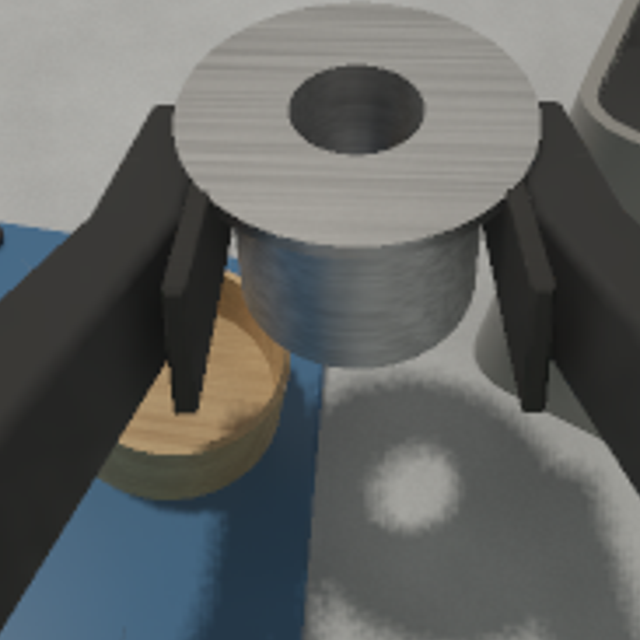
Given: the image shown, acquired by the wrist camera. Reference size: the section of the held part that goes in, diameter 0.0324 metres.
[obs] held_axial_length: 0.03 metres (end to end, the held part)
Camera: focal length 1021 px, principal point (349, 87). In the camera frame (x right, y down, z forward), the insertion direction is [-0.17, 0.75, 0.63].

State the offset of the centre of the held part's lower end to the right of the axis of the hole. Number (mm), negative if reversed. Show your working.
Bottom at (358, 269), hole at (177, 349)
Gap along the axis ≈ 26.5 mm
Pushed straight in, it lands at (327, 379)
Its miss has a component of 152.7 px to the right
Scale that way ≈ 6.48 px/mm
Offset = 152.7 / 6.48 = 23.6 mm
Final answer: 23.6

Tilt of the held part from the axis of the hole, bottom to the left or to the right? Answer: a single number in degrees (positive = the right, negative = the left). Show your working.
Bottom at (358, 269)
20 mm back along its center line: (357, 165)
If it were straight, that would be at (386, 167)
The difference has a component of 29.0 px to the left
At about 7.93 px/mm, that's 29.0 / 7.93 = 3.7 mm
Its tail end leans asin(3.7 / 20) = 11° that way, so its bottom points to the right
Final answer: 11
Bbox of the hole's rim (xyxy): [69, 266, 282, 446]
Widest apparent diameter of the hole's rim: 214 px
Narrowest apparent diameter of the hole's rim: 179 px
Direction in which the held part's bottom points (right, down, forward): [0.01, 0.77, 0.64]
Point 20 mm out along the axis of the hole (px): (187, 265)
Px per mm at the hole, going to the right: 6.5
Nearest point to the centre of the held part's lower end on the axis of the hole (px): (190, 235)
